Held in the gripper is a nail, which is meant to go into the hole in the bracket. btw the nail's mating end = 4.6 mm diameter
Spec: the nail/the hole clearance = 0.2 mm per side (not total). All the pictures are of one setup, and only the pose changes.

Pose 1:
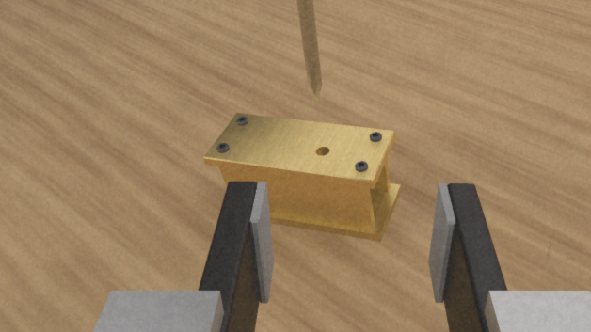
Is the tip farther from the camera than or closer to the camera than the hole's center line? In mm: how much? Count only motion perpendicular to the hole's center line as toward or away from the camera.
Farther, 3 mm
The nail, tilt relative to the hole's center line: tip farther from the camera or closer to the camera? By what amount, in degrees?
Farther, 3.5 degrees
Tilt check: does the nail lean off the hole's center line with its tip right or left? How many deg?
Left, 4.1 degrees
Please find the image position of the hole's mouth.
(322, 151)

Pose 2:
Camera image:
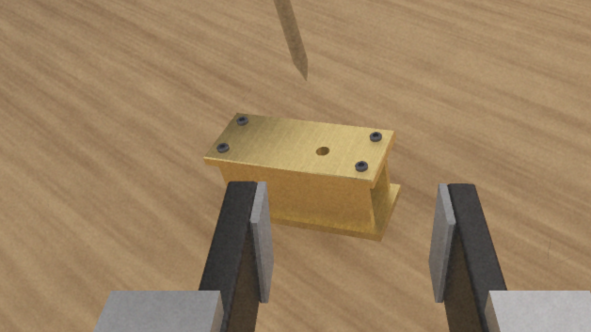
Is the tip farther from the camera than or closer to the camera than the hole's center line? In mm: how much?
Farther, 1 mm
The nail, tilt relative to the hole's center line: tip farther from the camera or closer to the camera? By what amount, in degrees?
Closer, 2.1 degrees
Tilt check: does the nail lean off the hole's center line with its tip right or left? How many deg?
Right, 4.3 degrees
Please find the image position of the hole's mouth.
(322, 151)

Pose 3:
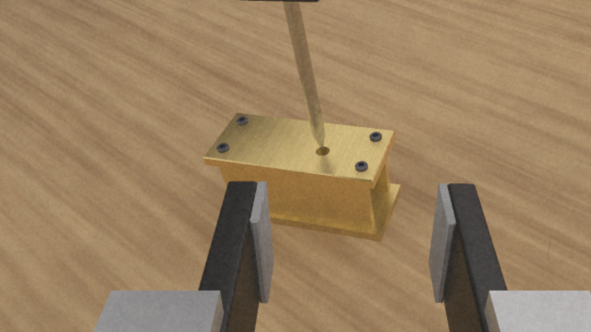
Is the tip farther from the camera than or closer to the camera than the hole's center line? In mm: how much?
0 mm
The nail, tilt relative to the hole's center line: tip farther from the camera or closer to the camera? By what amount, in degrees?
Closer, 0.1 degrees
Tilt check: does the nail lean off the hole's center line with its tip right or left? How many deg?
Left, 0.2 degrees
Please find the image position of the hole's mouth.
(322, 151)

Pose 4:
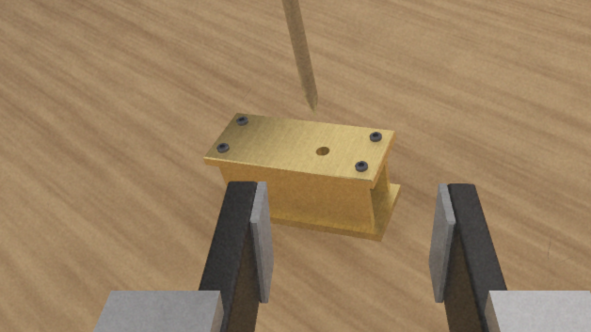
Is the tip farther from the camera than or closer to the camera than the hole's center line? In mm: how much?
0 mm
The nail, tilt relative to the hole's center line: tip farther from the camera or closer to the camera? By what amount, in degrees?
0.0 degrees
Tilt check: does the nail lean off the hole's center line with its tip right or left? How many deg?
0.0 degrees
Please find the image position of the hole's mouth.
(322, 151)

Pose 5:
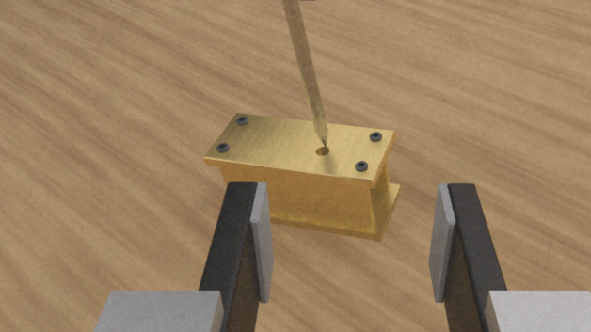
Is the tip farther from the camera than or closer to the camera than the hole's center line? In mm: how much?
Farther, 2 mm
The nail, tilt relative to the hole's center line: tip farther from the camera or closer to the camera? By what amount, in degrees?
Closer, 0.9 degrees
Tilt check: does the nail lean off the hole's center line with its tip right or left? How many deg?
Right, 1.5 degrees
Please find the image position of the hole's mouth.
(322, 151)

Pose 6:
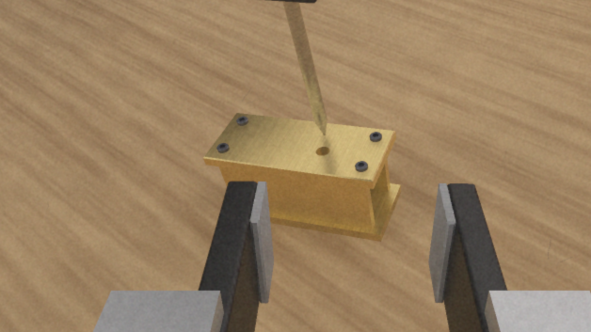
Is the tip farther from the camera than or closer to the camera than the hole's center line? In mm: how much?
Farther, 9 mm
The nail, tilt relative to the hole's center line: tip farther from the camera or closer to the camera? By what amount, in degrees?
Farther, 4.9 degrees
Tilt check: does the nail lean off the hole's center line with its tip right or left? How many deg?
Right, 1.9 degrees
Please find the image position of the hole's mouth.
(322, 151)

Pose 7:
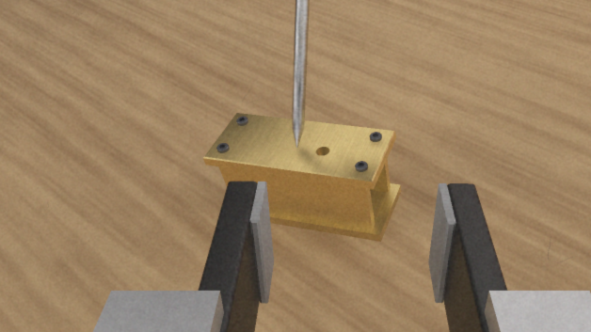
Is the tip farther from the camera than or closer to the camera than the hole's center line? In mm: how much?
Farther, 5 mm
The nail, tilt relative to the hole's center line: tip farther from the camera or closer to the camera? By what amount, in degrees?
Closer, 28.5 degrees
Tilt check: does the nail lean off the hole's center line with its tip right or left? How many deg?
Left, 15.9 degrees
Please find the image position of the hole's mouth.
(322, 151)

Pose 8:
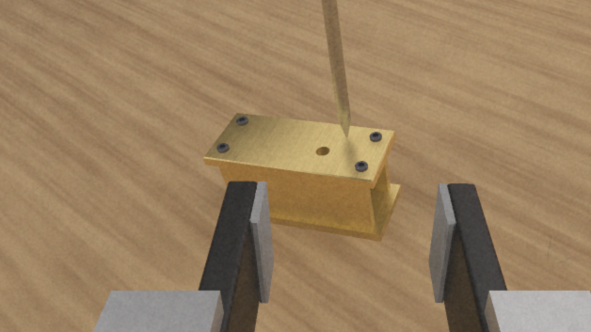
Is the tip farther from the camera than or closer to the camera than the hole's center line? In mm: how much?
Farther, 5 mm
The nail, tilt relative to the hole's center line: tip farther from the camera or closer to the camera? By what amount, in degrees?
Closer, 7.2 degrees
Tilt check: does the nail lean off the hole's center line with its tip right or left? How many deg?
Left, 2.3 degrees
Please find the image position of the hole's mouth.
(322, 151)
